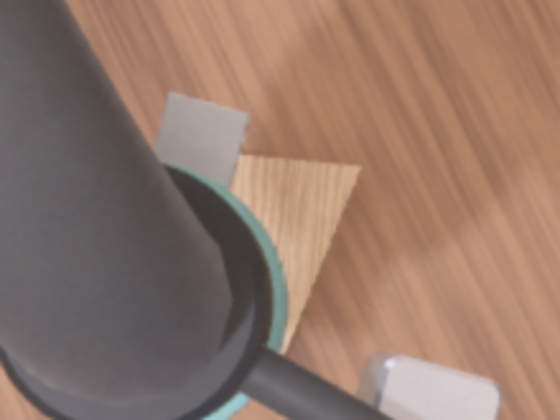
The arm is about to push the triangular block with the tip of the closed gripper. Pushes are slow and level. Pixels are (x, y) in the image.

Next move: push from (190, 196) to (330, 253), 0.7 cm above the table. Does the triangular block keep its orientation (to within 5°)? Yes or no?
No
